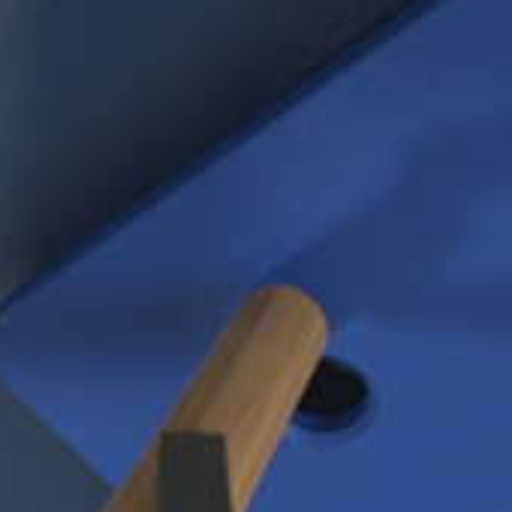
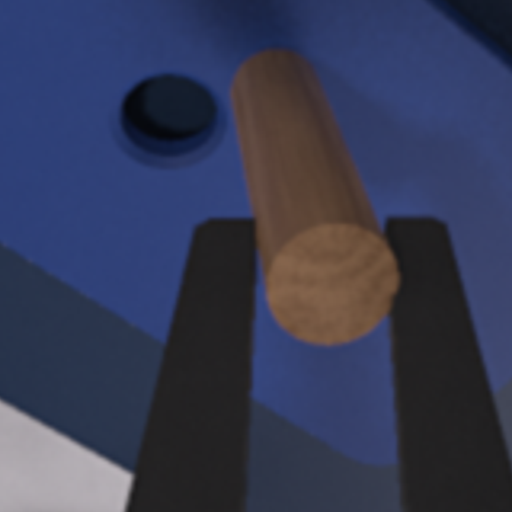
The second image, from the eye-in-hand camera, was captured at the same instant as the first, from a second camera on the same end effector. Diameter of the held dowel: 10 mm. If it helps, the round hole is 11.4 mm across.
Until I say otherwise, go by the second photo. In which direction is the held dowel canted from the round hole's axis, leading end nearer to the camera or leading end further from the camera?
Further
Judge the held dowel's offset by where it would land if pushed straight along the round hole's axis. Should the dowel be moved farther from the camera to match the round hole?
Yes
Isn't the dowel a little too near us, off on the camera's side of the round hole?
Yes
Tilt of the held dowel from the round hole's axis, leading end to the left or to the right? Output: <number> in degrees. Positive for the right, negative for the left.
-3.6
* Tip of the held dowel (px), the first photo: (281, 326)
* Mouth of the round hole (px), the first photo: (319, 401)
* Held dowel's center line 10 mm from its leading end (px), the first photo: (254, 374)
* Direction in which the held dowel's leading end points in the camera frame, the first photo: [0.35, -0.38, 0.86]
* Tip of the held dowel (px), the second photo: (275, 91)
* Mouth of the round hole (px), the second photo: (168, 121)
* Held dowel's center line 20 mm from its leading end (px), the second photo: (297, 166)
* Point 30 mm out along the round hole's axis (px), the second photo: (150, 308)
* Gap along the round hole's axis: 3.9 mm
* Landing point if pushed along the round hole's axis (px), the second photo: (274, 73)
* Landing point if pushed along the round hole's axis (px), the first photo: (284, 306)
